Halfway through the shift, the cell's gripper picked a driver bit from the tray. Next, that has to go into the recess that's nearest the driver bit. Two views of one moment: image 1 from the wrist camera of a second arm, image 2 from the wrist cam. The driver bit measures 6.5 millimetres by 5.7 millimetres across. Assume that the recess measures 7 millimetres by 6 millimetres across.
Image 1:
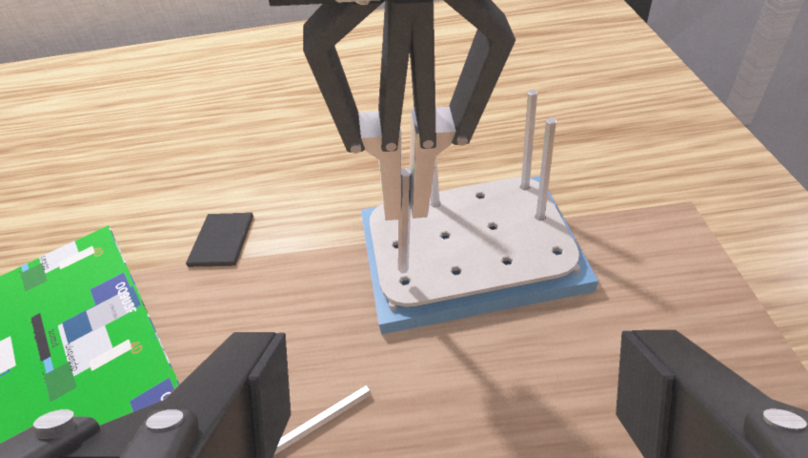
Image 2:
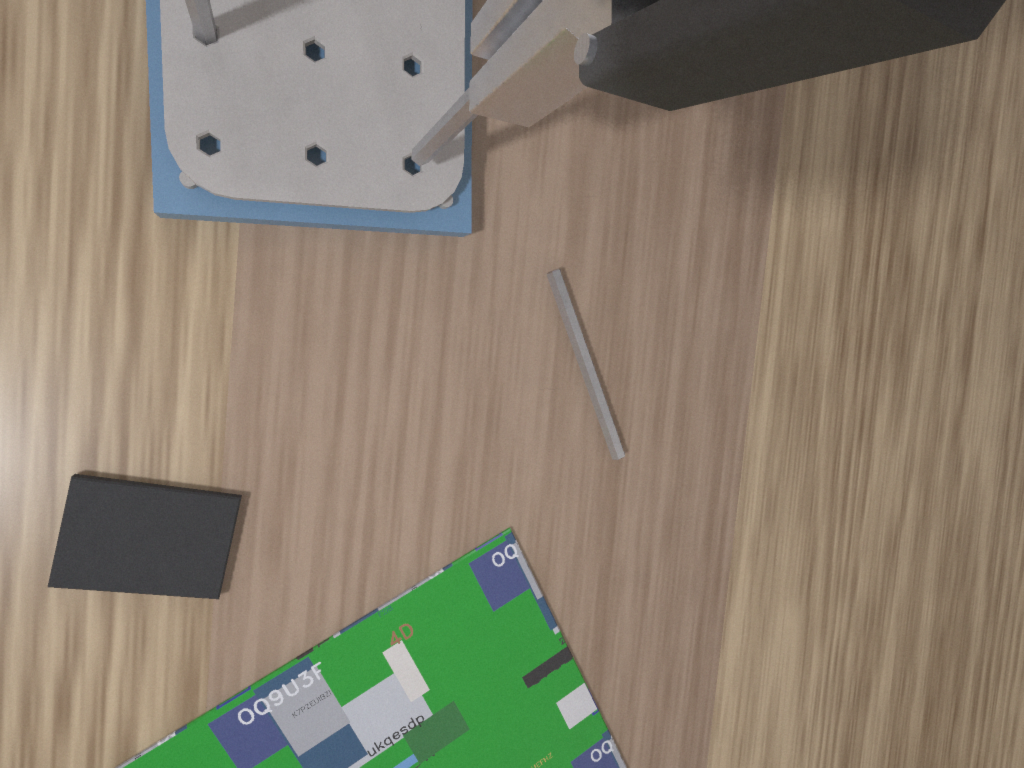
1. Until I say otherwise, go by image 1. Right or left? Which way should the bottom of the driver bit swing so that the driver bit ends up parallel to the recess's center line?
Right

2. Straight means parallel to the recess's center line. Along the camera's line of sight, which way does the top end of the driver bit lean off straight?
Toward the camera

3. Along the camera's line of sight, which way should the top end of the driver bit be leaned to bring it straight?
Away from the camera

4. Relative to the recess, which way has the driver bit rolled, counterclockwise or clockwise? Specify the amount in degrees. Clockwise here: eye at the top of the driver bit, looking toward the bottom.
Clockwise, 3.0°

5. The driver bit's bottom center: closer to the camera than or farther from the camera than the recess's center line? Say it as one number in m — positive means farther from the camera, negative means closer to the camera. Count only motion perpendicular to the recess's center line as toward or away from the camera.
0.0000

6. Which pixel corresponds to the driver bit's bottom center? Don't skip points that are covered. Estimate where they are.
[403, 269]

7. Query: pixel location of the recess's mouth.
[405, 280]

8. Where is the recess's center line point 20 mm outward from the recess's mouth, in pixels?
[401, 259]

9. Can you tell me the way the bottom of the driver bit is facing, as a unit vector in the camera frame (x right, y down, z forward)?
[-0.01, 0.62, 0.79]

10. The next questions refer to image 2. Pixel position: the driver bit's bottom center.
[419, 156]

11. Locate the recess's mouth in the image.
[413, 164]

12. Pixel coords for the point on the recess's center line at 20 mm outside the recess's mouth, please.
[425, 149]

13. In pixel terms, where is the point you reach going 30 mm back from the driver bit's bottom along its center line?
[454, 121]

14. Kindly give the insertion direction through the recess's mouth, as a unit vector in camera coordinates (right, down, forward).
[-0.35, -0.09, 0.93]

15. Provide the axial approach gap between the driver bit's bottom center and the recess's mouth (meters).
0.0106 m

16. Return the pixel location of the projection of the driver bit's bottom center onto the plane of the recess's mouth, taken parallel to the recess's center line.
[413, 164]

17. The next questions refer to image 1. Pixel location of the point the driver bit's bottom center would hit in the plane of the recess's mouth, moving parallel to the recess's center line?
[405, 280]

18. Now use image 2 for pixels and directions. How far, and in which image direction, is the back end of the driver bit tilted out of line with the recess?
7.4° to the right

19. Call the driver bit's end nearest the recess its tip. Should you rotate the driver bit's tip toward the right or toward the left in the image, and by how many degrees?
Toward the right, 7.4°
